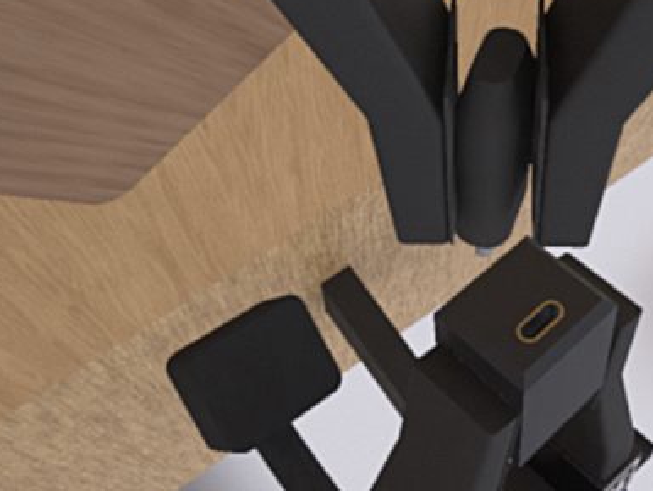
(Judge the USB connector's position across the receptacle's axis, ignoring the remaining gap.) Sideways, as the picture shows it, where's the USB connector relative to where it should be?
Too far left
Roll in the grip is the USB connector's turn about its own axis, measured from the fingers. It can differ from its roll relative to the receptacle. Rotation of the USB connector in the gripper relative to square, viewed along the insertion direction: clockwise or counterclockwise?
Clockwise
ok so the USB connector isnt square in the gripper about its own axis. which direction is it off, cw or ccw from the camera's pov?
cw
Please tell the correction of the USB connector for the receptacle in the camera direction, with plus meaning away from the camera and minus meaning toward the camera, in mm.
+3 mm
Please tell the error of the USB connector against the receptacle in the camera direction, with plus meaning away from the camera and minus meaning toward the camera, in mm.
-3 mm
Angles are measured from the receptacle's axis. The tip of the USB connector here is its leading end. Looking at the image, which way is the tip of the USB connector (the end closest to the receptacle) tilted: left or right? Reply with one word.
left
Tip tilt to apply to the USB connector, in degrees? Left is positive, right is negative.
-2°
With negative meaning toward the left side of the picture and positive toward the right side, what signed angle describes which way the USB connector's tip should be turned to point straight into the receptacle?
+2°
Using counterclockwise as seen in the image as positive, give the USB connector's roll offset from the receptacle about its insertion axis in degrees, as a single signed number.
27
